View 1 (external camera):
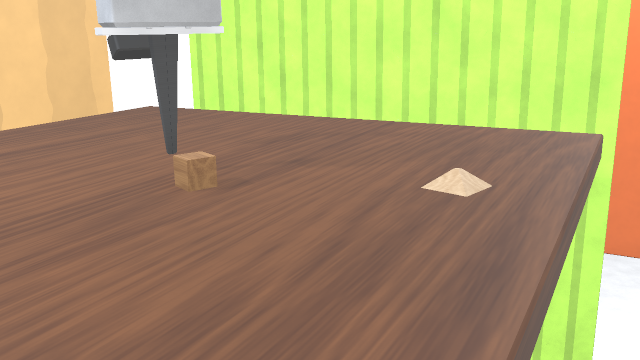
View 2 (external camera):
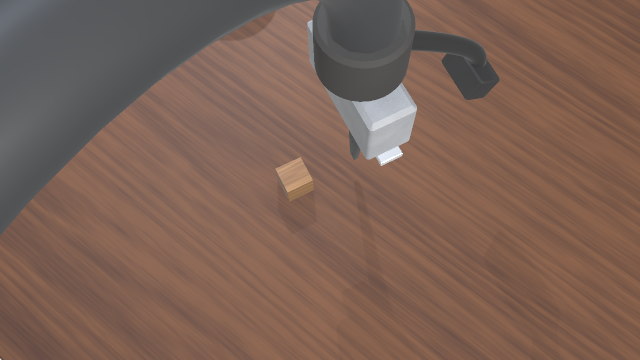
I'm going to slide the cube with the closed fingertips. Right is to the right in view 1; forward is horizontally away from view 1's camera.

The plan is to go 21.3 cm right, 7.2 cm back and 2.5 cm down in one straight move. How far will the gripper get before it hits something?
About 15.3 cm
